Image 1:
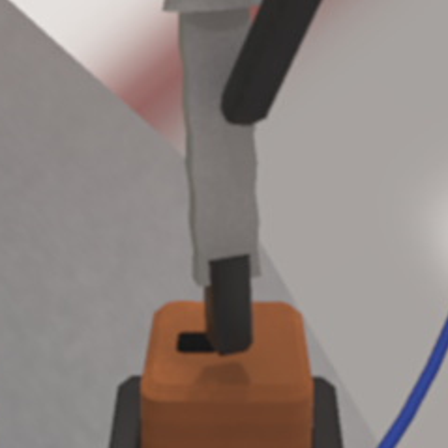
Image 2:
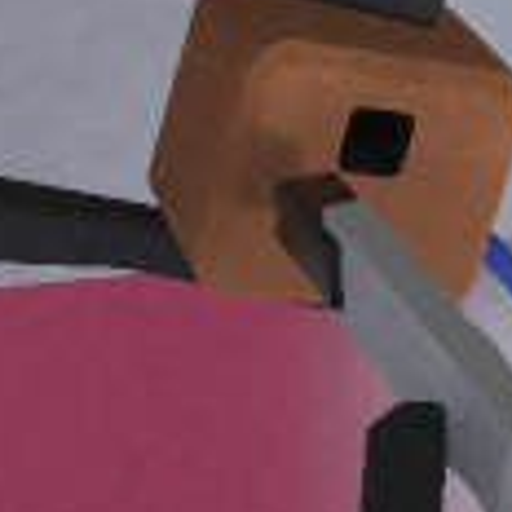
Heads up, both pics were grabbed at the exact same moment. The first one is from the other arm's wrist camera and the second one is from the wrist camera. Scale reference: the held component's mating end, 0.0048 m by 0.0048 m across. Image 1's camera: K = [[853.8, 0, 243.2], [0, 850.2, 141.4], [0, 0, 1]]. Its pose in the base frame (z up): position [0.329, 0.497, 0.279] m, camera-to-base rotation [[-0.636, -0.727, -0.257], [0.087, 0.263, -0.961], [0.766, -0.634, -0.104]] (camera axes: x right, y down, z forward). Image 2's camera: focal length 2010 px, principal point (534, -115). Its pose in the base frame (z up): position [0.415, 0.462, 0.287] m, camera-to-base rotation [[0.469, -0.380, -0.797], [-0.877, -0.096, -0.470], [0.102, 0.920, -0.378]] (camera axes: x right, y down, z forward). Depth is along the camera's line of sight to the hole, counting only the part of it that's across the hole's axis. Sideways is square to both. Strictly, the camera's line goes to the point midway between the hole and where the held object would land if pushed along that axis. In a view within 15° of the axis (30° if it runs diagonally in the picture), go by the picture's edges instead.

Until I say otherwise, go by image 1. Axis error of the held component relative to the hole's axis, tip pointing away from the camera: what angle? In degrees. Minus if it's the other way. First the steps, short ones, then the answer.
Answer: If it were straight, the held component would be seen about 59° from end-on
It's seen about 60° from end-on
Its tail end leans 60 - 59 = 1° away from the camera, so its tip points toward the camera
Answer: -1
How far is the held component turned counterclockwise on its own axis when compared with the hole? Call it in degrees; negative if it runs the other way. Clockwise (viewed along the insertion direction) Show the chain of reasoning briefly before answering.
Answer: Across its tip, its midline runs from (214, 349) to (244, 343)
Matched to the hole, that would run from (214, 347) to (245, 345)
So it's rolled about 17° counterclockwise
Answer: 17
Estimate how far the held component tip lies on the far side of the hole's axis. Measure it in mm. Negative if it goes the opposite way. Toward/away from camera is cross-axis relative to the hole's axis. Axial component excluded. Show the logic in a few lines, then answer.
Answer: Image 1: tip at (229, 346), hole at (197, 342)
Image 2: tip at (302, 201), hole at (376, 142)
Let g be the gap along the axis, d the offset away from image 1's camera, and s the offset to the right in image 1
s ≈ 3.9 mm
In image 1 it looks -0.6 mm out along the axis: 0.86 g + 0.51 d - 0.01 s = -0.6
In image 2 it looks -6.5 mm across the axis (right is positive): 0.65 d - 0.76 s = -6.5
Solving: g = 2.6 mm, d = -5.4 mm
Answer: -5.4
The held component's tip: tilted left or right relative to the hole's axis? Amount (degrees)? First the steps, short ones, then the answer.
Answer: Tip at (229, 346)
30 mm back along its center line: (218, 97)
If it were straight, that would be at (232, 98)
The difference has a component of 14.5 px left
At about 9.37 px/mm, that's 14.5 / 9.37 = 1.5 mm
Its tail end leans asin(1.5 / 30) = 3° that way, so its tip points right
Answer: right, 3°
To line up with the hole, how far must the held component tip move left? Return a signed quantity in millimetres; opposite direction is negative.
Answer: 3.9
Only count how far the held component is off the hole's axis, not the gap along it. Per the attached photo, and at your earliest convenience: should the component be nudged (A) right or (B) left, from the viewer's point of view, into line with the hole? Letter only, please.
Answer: B
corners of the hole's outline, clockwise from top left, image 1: (177, 331), (218, 331), (218, 353), (175, 353)
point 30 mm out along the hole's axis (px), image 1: (197, 109)
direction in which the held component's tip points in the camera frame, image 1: [0.04, 0.96, 0.28]
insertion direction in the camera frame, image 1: [-0.01, 0.95, 0.30]
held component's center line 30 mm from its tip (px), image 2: (473, 407)
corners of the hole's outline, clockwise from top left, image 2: (353, 105), (418, 114), (398, 179), (333, 171)
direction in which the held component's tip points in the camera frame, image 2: [-0.42, -0.26, 0.87]
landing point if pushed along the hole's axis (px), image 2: (292, 184)
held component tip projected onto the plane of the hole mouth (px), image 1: (229, 366)
